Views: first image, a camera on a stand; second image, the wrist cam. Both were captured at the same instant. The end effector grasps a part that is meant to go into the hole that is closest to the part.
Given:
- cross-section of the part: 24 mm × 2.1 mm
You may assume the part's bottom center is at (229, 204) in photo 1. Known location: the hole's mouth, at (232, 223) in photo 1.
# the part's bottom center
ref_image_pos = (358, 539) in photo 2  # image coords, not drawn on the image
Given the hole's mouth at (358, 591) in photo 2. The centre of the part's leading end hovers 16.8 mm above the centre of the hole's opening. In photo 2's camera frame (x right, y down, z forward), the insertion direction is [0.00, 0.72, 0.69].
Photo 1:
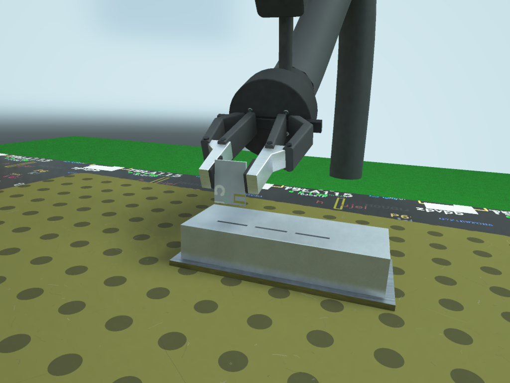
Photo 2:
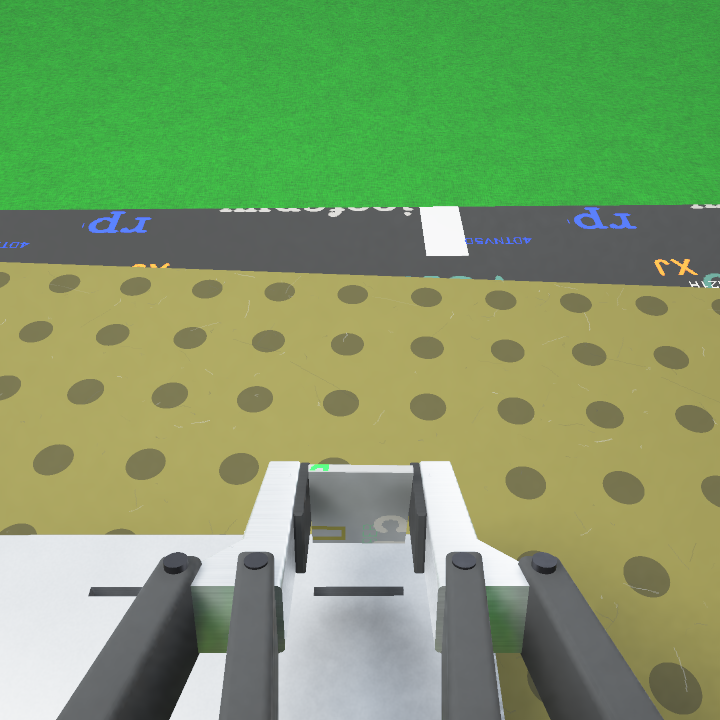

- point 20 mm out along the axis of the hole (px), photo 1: (232, 197)
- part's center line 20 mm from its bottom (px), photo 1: (230, 177)
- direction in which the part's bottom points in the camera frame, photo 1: [-0.03, 0.97, 0.22]
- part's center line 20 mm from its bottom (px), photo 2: (360, 497)
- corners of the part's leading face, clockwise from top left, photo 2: (313, 535), (404, 536), (404, 544), (312, 543)
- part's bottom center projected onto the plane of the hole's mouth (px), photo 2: (358, 572)
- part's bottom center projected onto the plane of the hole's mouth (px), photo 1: (229, 225)
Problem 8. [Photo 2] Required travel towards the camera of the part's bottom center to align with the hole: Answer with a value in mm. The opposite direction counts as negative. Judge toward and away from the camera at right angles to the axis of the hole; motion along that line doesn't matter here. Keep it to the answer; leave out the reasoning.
5.6
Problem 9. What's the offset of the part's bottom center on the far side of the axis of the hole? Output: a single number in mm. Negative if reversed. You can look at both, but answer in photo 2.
5.6
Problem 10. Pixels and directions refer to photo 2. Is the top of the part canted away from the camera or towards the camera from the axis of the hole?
towards
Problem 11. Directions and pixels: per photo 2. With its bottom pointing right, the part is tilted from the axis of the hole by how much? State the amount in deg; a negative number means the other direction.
-1
